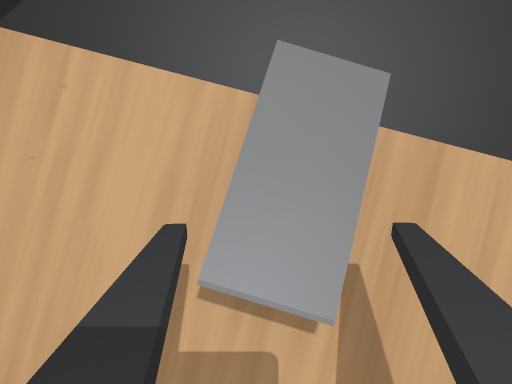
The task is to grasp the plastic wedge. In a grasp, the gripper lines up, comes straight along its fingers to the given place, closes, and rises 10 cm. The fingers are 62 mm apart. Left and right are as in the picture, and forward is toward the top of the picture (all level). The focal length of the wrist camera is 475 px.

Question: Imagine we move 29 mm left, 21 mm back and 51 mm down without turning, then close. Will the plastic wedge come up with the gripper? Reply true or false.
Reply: false

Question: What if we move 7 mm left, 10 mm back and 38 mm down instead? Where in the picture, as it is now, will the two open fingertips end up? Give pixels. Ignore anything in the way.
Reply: (181, 253) and (344, 252)
